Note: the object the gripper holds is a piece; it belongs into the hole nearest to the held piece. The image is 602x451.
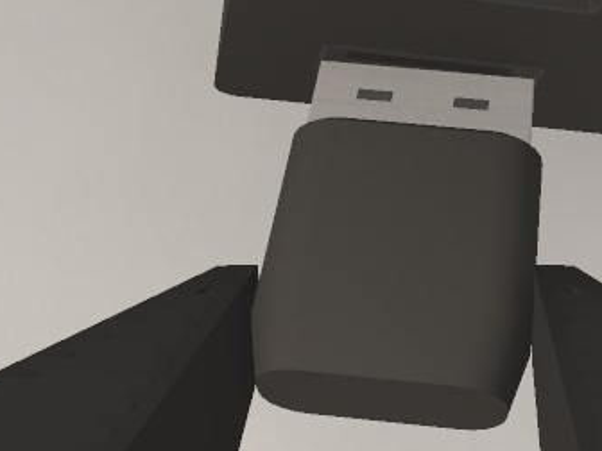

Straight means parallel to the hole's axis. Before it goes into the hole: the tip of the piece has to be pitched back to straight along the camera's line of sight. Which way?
Toward the lens
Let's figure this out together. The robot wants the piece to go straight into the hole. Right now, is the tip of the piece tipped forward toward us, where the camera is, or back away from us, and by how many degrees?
Back away from us, 15 degrees.
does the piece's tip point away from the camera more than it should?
yes
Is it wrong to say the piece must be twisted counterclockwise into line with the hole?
Yes
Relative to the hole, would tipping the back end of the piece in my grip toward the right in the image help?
Yes
